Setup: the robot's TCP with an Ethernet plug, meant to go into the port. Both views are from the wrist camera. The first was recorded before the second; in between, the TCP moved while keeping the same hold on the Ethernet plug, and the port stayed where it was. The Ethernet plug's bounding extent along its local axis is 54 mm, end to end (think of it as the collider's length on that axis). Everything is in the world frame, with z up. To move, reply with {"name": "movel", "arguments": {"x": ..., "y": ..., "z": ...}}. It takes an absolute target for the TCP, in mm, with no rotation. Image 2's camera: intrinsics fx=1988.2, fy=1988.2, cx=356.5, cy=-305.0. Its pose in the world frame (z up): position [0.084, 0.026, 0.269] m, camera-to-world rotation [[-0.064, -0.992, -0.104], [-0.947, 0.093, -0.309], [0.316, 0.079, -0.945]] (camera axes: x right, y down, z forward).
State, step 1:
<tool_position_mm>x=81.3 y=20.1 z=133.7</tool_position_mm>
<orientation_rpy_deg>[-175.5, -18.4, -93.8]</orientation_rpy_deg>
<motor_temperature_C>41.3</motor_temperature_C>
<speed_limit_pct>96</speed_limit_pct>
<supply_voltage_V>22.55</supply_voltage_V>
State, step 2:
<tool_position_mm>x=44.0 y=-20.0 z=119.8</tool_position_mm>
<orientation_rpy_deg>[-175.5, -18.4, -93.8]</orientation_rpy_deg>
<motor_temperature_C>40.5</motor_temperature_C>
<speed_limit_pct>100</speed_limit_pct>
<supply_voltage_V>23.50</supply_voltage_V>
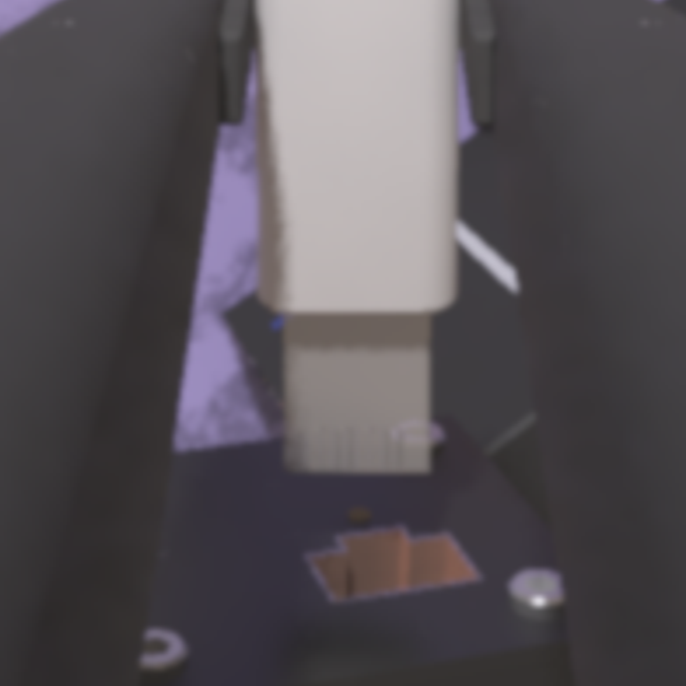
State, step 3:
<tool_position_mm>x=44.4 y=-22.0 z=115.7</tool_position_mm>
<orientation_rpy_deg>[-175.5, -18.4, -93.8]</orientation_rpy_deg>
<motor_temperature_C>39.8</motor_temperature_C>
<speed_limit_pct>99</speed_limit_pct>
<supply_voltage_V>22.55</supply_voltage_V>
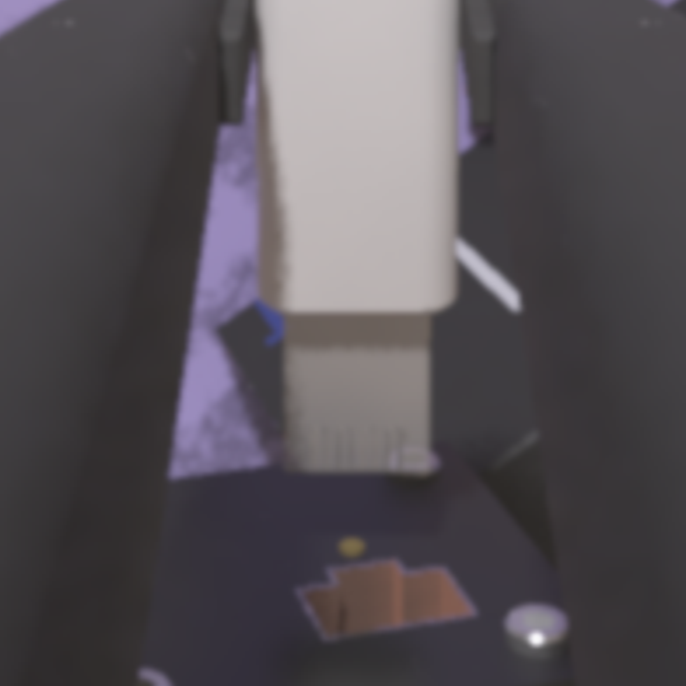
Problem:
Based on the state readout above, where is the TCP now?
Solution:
x=44.4 y=-22.0 z=115.7
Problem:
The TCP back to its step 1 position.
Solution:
{"name": "movel", "arguments": {"x": 81.3, "y": 20.1, "z": 133.7}}
